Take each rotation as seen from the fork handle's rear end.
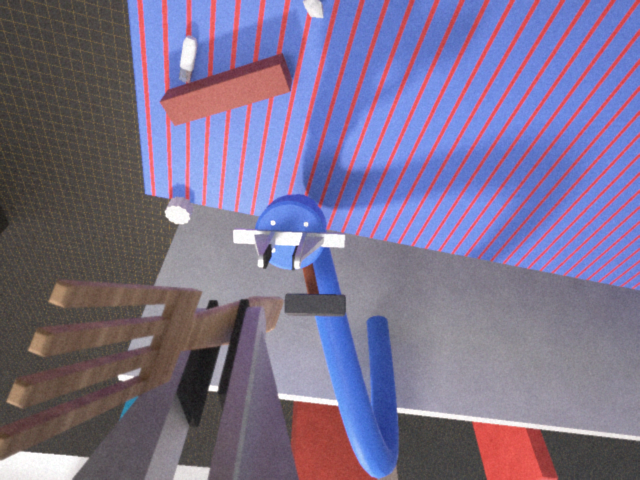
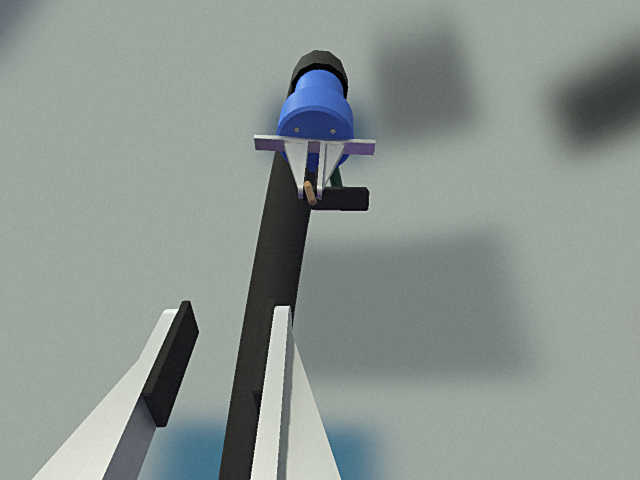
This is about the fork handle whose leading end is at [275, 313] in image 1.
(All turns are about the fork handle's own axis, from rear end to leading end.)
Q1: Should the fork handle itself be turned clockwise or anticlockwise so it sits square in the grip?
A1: anticlockwise
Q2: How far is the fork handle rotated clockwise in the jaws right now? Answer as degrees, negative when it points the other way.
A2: 20.0
